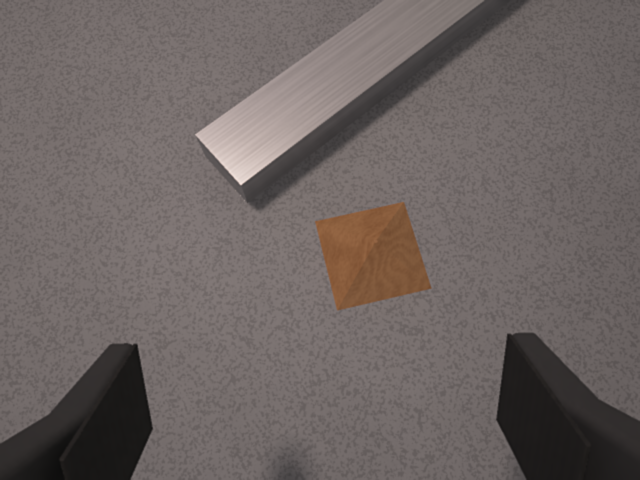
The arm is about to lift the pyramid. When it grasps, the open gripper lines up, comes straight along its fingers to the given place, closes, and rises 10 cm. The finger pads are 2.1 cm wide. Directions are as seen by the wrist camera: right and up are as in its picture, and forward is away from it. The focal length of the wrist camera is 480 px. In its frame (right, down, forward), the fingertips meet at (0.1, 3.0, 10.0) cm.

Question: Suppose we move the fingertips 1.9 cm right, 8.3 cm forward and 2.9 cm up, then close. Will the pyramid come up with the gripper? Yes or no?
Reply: No

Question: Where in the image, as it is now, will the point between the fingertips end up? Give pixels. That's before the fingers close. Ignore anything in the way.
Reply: (371, 241)

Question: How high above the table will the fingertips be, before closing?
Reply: 1.4 cm

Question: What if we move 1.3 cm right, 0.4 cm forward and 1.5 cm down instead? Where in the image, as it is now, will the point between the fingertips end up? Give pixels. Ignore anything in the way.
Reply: (381, 446)

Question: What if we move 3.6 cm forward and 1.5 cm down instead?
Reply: (322, 396)

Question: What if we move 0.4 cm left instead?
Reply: (304, 382)
